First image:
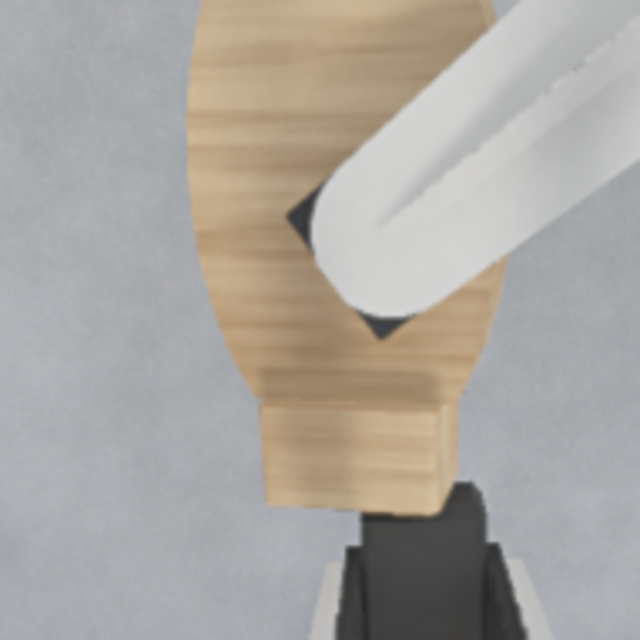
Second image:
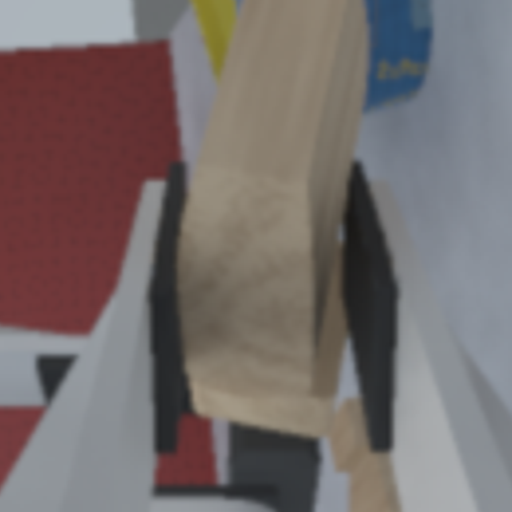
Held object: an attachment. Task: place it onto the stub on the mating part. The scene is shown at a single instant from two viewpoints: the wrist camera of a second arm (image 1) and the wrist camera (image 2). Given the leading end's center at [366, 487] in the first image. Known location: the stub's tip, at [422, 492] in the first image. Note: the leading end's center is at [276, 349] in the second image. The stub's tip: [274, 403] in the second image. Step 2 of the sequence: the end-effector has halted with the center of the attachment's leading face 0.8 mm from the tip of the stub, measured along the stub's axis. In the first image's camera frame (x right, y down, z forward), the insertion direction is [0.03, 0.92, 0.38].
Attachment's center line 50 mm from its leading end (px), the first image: [353, 124]
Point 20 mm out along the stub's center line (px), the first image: [420, 358]
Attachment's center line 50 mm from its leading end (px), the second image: [277, 170]
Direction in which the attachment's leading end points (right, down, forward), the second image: [0.03, 0.56, 0.83]
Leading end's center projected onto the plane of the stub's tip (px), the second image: [276, 352]
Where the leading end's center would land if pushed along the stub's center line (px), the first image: [366, 492]
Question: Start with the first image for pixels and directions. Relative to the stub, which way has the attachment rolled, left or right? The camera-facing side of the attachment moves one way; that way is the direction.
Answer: Left
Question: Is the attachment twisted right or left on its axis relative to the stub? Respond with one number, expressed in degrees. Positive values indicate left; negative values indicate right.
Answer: 12
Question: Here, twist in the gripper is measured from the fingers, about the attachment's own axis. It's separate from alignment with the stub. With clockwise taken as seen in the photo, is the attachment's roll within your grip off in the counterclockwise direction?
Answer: No
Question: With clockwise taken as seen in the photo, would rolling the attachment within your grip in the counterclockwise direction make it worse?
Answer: No
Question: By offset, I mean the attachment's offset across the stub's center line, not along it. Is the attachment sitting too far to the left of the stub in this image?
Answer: Yes
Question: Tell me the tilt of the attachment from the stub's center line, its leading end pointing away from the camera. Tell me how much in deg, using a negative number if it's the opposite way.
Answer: 1
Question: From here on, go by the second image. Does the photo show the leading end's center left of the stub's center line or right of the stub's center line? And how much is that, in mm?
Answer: 0 mm
